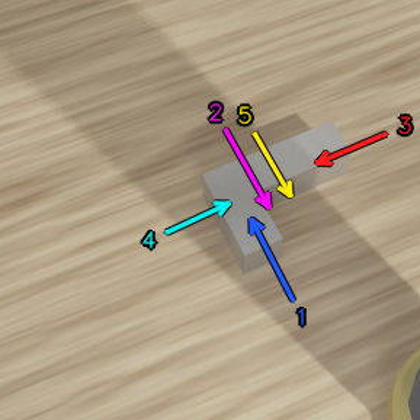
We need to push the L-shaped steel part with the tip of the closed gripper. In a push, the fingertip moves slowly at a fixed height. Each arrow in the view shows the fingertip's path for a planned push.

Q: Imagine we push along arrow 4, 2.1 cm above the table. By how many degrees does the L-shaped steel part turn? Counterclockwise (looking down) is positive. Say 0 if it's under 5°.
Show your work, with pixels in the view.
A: The push goes from (167, 232) to (228, 203).
In the view, it goes mostly right.
The center of mass is at (268, 190). Projected to the push's height, it's at (269, 186).
The push's line passes through the center of mass.
Pushing right, through the center of mass, slides it with almost no turn.
Answer: 0
